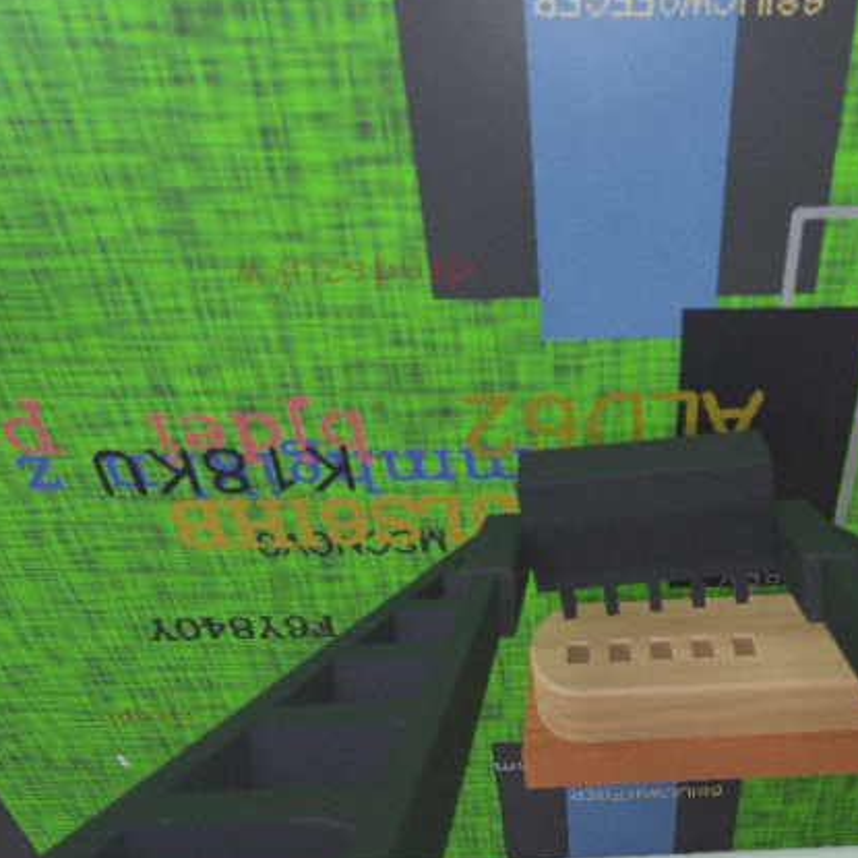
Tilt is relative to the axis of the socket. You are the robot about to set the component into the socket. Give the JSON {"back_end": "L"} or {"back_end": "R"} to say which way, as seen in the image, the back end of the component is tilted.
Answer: {"back_end": "L"}
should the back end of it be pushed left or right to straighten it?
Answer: right
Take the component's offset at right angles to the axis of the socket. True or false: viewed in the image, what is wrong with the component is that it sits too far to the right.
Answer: False
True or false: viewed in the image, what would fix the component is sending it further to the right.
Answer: True
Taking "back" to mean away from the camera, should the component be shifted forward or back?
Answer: forward
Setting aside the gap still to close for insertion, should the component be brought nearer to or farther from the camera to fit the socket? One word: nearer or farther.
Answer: nearer
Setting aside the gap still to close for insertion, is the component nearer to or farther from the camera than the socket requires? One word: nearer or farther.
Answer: farther
